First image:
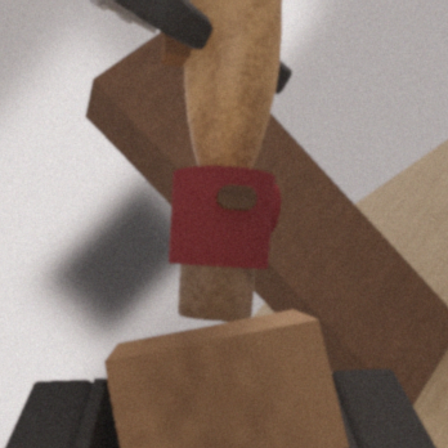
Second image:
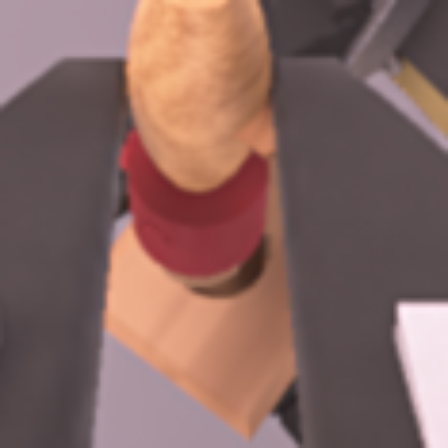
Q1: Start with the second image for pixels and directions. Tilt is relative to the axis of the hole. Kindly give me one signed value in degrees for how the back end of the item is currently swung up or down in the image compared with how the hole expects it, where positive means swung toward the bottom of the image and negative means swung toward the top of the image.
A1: -21°
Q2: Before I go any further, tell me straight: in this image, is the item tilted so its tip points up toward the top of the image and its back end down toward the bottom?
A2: No
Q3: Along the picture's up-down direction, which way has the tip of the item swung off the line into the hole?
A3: Downward
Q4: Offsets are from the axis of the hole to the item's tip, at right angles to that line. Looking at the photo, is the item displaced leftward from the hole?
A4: Yes
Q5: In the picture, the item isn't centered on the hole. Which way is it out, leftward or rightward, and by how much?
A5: Leftward, 2.3 mm
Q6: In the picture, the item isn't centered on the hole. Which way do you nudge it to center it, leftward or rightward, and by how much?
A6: Rightward, 2.3 mm
